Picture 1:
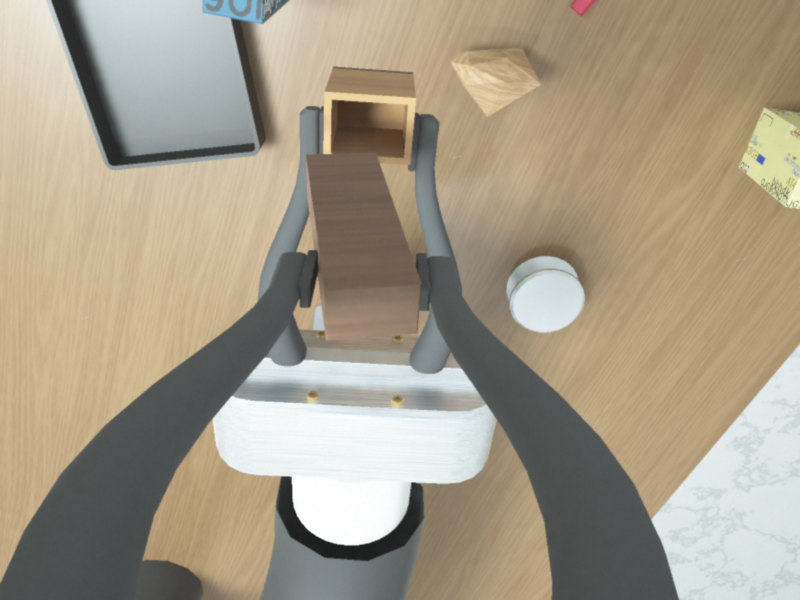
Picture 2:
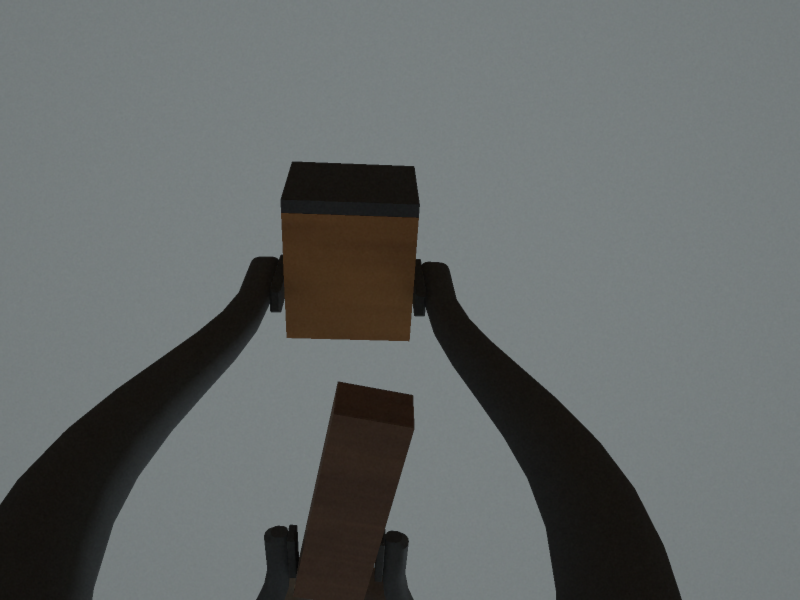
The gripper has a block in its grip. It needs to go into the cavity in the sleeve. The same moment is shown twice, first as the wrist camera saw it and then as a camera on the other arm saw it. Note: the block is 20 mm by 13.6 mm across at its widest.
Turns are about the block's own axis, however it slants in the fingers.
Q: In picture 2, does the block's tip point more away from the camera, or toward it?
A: toward
